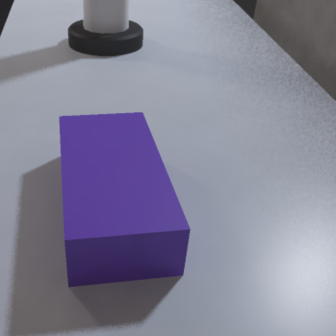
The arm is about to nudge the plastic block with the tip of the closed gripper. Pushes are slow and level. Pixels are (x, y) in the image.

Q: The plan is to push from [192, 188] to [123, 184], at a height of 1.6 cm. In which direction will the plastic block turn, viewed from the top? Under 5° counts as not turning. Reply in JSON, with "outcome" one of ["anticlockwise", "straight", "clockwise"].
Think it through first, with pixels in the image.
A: In the image, it goes mostly left.
The center of mass is at [112, 184].
The push's line passes through the center of mass.
Pushing left, through the center of mass, slides it with almost no turn.
Answer: {"outcome": "straight"}
